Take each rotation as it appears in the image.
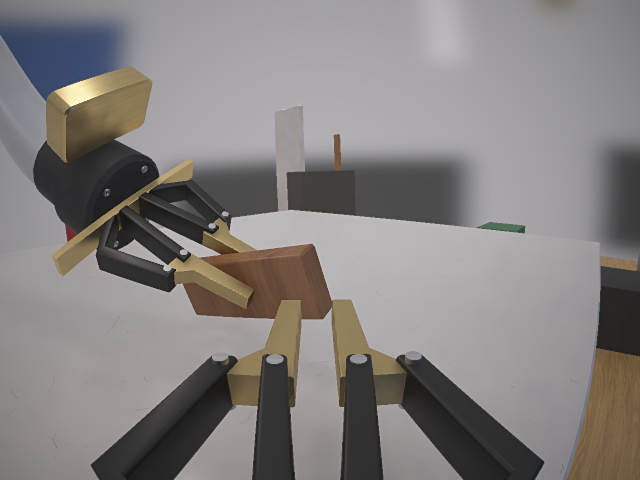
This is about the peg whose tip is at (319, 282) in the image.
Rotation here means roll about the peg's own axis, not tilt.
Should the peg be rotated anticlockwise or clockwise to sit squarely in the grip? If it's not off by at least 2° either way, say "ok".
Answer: anticlockwise
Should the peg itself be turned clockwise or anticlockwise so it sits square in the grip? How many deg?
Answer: 12° anticlockwise
